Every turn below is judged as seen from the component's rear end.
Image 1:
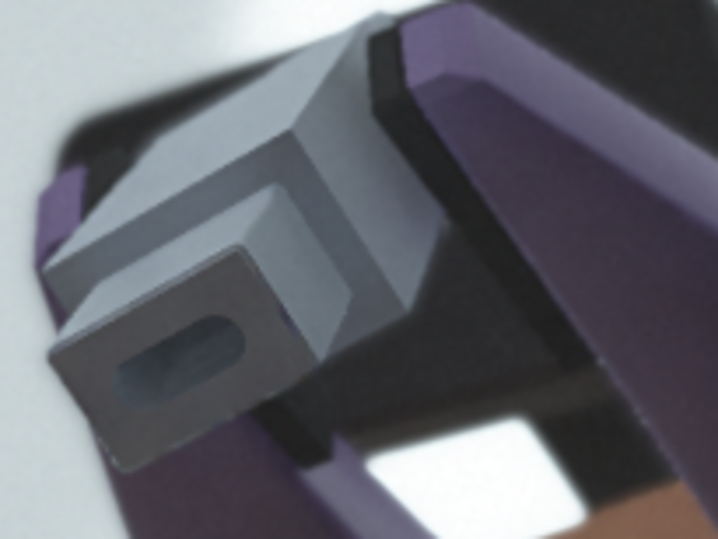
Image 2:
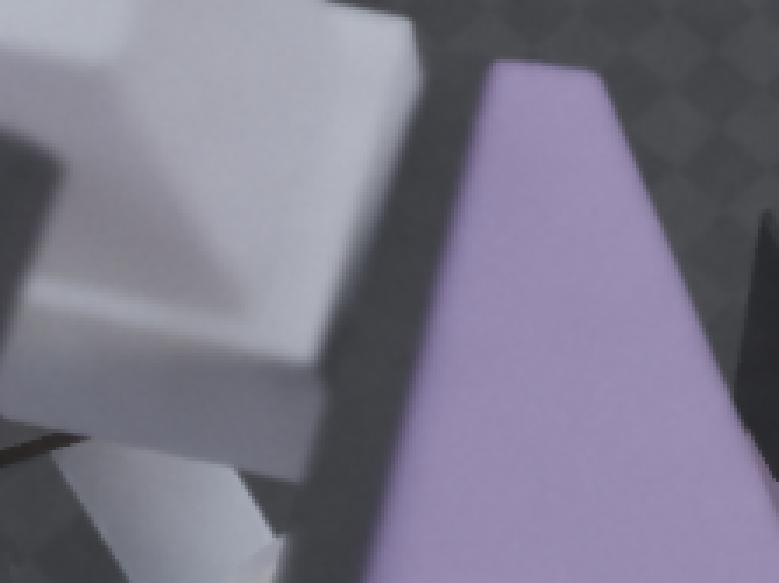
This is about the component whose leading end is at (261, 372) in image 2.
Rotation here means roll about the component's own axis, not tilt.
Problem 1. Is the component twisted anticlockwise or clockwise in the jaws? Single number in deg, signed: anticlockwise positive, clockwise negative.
-6.1
